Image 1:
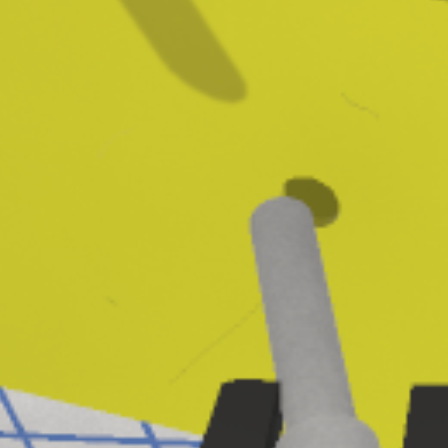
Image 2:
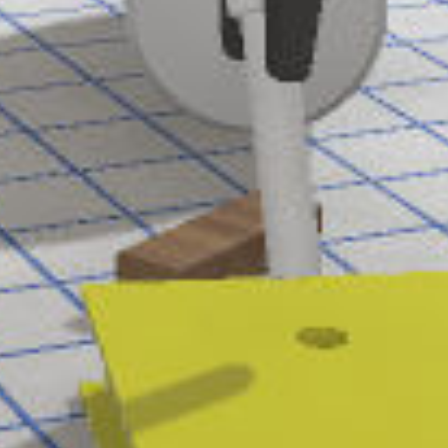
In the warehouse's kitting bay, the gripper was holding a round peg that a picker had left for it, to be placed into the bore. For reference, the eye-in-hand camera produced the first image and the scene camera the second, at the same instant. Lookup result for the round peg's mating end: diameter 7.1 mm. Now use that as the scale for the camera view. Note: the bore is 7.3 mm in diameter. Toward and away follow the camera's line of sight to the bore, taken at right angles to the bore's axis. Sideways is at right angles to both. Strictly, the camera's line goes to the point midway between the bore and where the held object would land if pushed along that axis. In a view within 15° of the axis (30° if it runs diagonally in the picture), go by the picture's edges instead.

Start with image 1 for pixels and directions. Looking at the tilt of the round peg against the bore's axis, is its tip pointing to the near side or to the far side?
Far side
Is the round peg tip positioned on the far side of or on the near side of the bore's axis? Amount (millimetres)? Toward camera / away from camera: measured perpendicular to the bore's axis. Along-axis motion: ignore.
Near side, 3.6 mm
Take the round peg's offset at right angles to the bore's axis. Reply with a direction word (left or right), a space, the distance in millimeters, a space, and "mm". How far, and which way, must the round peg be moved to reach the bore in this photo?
right 1.8 mm
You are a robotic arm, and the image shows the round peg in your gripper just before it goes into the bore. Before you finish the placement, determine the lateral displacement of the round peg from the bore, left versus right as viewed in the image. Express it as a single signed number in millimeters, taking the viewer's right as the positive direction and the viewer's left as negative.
-1.8 mm
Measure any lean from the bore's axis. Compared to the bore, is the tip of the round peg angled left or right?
Left.
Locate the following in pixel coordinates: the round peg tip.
(281, 223)
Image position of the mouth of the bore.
(309, 202)
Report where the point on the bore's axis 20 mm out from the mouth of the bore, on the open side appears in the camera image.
(256, 313)
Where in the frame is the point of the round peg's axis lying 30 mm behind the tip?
(317, 406)
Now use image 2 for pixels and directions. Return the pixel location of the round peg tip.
(296, 277)
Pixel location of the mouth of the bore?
(322, 337)
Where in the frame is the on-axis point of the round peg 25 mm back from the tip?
(275, 94)
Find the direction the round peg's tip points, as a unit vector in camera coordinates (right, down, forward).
[0.10, 0.98, -0.17]
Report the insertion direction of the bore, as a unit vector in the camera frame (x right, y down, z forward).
[-0.01, 0.97, 0.24]
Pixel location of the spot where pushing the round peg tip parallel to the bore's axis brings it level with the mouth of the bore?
(294, 340)
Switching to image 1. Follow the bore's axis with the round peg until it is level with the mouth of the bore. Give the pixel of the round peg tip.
(305, 174)
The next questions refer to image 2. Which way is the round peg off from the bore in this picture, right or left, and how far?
Left, 3.7 mm
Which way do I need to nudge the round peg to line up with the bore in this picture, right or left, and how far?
Right, 3.7 mm
